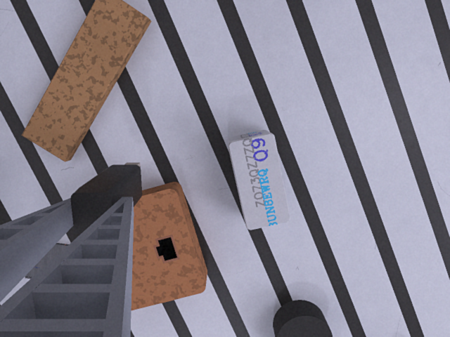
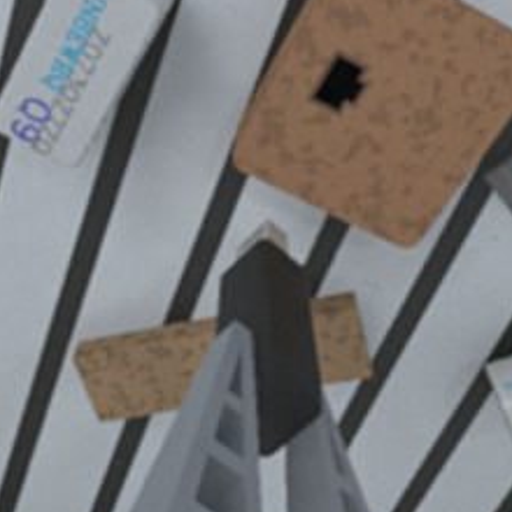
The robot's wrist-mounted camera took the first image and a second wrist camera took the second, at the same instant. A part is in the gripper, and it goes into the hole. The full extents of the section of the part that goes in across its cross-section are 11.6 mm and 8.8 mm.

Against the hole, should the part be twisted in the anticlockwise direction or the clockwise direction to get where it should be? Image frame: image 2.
anticlockwise
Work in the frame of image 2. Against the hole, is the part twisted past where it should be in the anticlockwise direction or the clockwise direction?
clockwise
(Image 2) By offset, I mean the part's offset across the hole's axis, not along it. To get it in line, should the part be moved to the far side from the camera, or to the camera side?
To the camera side, 38.9 mm.
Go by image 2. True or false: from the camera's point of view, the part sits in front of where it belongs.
False
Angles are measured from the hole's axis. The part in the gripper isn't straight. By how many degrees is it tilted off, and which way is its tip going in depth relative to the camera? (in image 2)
2°, tip away from the camera
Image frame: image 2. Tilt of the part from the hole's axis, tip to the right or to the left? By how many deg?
left, 2°
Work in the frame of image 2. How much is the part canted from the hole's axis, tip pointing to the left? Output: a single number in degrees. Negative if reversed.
2
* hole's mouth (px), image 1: [167, 249]
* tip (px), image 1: [134, 173]
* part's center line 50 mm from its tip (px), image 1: [98, 208]
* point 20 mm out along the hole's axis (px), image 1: [160, 266]
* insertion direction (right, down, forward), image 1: [0.01, -0.18, 0.98]
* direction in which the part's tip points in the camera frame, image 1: [0.00, -0.23, 0.97]
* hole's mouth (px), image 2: [338, 83]
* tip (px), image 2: [261, 240]
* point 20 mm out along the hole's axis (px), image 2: [347, 115]
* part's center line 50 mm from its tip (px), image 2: [266, 387]
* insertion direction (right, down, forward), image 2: [0.03, -0.34, 0.94]
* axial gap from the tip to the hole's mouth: 4.4 mm
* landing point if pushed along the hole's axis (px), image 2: [261, 231]
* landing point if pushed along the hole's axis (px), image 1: [136, 171]
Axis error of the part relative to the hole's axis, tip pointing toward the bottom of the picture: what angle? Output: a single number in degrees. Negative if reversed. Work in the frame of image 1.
-3
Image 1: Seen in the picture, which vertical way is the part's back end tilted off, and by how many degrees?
Down, 3°
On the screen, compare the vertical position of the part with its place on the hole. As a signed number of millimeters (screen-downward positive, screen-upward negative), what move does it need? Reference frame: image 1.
+42.0 mm
